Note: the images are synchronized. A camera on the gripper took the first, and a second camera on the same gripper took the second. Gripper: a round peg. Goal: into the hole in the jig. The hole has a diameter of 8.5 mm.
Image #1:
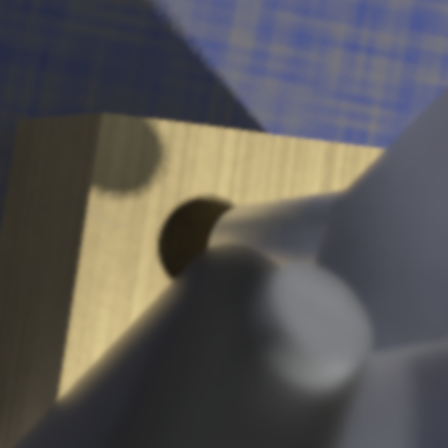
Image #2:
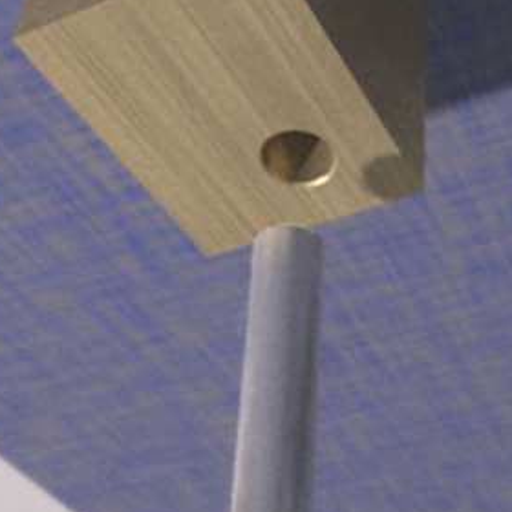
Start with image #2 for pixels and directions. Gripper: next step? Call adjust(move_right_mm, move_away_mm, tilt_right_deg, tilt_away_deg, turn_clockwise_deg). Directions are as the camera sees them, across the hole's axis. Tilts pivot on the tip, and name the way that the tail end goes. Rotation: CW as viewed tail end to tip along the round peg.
adjust(0.0, 0.0, -1, -4, 0)
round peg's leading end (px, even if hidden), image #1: (247, 249)
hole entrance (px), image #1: (204, 243)
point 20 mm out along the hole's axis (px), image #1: (279, 252)
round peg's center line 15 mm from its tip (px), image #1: (313, 242)
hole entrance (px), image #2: (297, 159)
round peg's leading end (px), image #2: (290, 239)
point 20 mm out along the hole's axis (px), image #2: (284, 296)
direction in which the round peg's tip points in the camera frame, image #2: [0.01, -0.85, 0.53]
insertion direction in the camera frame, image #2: [0.03, -0.81, 0.59]
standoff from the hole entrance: 12.1 mm
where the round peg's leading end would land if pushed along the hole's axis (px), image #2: (297, 159)
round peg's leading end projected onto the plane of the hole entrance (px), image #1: (204, 243)
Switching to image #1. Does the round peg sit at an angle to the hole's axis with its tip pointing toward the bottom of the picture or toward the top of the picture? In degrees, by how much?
down, 4 degrees
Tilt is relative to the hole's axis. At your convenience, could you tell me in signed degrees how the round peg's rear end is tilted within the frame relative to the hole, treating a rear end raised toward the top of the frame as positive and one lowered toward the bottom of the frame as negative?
+4°
